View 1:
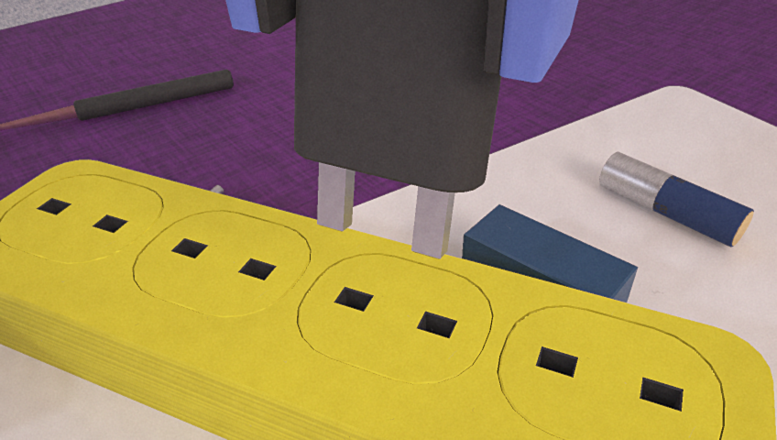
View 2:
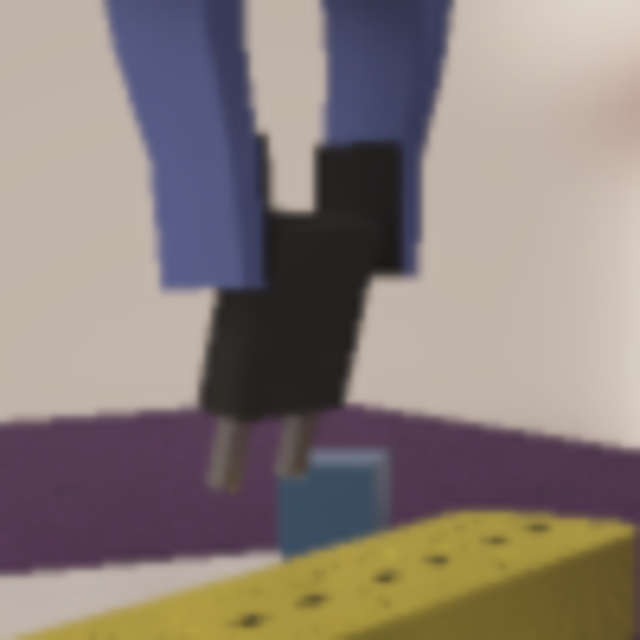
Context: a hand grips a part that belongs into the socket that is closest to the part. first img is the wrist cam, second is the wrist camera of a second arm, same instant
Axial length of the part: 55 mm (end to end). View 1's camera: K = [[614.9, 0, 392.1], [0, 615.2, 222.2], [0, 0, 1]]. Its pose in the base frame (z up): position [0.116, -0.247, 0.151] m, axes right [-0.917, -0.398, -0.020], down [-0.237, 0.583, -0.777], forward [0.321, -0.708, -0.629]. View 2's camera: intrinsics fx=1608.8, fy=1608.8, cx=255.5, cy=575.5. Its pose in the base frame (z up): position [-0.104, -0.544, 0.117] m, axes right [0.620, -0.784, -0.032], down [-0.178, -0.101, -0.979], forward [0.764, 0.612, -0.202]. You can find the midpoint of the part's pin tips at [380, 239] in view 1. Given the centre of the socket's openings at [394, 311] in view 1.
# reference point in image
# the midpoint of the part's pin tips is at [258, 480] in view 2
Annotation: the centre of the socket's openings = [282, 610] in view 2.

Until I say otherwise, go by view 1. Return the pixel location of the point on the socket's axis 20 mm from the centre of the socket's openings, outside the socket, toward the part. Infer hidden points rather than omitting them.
[392, 249]
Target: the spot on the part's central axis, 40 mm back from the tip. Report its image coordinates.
[396, 42]
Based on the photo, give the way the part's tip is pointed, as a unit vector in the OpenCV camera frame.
[-0.08, 0.90, 0.42]
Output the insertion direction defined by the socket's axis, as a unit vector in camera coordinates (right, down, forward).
[0.02, 0.78, 0.63]
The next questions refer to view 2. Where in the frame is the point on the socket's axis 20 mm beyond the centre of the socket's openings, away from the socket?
[279, 517]
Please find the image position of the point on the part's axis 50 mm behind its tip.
[303, 245]
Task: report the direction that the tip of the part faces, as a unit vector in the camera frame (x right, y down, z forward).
[-0.18, 0.92, 0.35]
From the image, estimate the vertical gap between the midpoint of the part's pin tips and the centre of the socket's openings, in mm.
27.4 mm
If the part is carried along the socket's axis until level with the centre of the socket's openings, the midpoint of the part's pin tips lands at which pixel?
[262, 607]
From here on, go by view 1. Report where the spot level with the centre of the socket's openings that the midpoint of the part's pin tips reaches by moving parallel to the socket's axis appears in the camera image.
[384, 327]
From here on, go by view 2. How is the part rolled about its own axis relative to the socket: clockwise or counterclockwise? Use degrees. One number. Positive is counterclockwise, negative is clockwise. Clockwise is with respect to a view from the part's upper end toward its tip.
-2
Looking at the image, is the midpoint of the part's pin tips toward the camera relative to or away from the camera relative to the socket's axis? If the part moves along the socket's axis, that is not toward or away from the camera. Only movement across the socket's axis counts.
away
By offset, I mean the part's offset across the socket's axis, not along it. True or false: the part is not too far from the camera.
False
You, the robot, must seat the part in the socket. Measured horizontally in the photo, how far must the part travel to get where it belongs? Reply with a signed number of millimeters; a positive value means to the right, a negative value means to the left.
+4.2 mm
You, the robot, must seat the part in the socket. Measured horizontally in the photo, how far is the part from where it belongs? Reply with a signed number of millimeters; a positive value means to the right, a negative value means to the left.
-4.2 mm
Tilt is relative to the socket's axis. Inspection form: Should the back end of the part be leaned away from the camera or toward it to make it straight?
The back end should be leaned 9° away from the camera.
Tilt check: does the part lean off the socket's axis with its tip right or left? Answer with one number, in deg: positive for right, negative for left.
-12
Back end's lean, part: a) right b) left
a
